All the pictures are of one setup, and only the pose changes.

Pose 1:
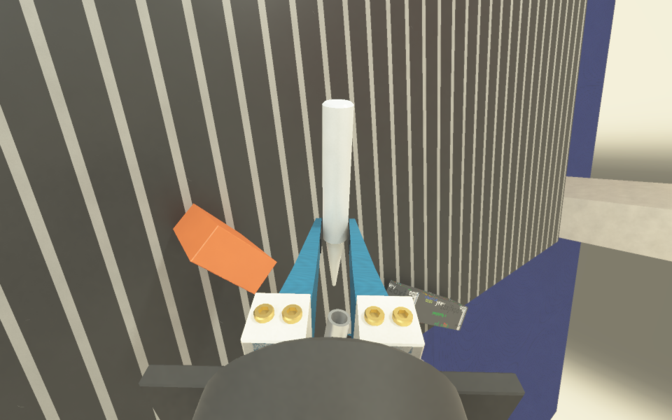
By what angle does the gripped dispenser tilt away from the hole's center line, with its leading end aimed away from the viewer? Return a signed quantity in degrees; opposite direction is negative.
7.9
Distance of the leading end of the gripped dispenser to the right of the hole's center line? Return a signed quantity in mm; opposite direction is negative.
-7.2
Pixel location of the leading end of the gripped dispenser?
[333, 284]
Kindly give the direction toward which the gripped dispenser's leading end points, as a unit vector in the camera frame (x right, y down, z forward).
[-0.02, 0.86, 0.52]
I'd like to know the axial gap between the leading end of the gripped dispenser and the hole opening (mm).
25.4

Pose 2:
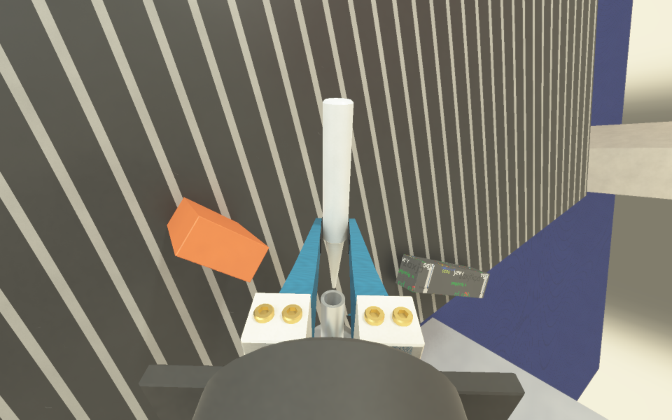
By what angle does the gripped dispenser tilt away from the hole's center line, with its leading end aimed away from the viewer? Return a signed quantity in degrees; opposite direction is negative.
0.0
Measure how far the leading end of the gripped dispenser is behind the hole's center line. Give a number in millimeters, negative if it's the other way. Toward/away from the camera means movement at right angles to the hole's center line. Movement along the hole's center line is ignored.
1.8
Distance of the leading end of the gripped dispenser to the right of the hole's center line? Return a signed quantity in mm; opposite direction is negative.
0.4
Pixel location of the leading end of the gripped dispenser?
[333, 287]
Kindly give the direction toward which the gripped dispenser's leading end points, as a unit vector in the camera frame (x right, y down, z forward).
[-0.02, 0.88, 0.47]
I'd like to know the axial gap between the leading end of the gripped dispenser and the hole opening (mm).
7.6

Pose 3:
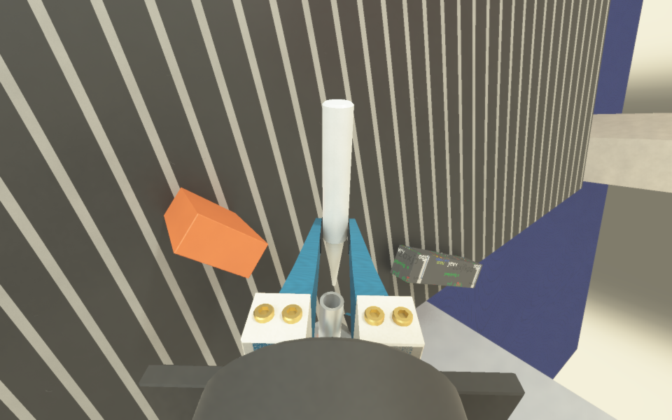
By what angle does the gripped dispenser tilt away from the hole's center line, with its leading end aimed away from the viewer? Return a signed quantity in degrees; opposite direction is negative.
-0.7
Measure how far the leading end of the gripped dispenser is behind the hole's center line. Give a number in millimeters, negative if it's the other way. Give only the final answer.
4.2
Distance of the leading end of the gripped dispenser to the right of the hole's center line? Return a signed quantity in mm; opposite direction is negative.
0.5
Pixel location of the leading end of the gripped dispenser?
[333, 284]
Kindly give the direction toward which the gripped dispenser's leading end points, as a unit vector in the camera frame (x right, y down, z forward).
[-0.02, 0.86, 0.52]
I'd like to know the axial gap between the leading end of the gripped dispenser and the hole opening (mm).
9.8

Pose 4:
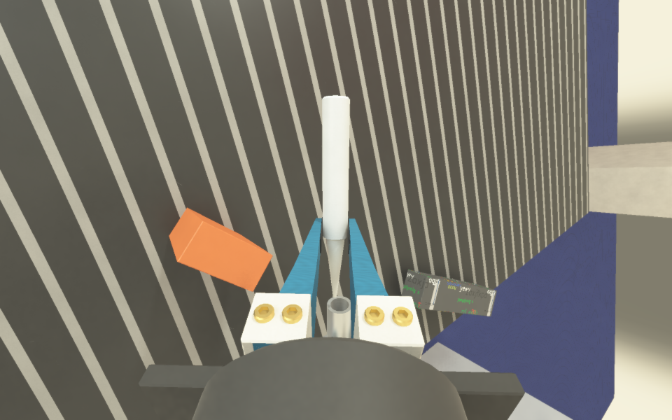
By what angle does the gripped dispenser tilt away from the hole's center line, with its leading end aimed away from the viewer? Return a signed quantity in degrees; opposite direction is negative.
-9.7
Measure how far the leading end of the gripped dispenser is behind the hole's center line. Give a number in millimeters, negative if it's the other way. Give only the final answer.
-2.5
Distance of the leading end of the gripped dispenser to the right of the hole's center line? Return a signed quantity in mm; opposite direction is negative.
-2.8
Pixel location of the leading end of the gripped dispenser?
[334, 296]
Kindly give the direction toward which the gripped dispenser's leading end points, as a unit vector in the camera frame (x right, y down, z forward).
[-0.01, 0.97, 0.24]
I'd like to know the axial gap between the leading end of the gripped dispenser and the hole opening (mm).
7.8

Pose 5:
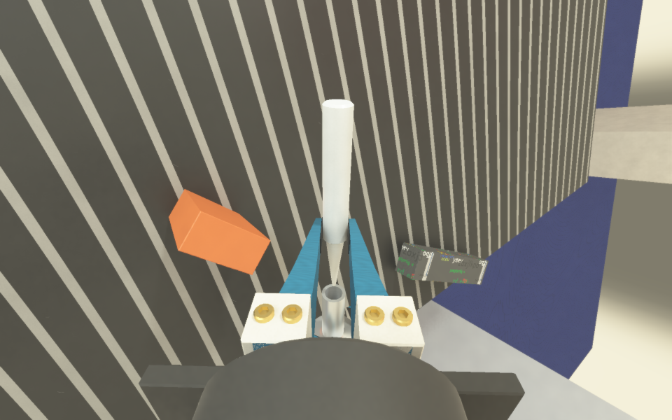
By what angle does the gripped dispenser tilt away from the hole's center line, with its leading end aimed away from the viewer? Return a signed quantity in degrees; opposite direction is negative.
0.0
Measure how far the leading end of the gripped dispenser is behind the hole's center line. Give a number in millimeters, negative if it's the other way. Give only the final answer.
0.0
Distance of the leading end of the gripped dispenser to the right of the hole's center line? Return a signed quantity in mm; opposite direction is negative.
0.0
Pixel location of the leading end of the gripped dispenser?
[333, 284]
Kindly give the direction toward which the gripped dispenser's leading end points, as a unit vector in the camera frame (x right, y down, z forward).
[-0.02, 0.86, 0.52]
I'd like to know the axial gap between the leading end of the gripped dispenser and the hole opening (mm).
7.1
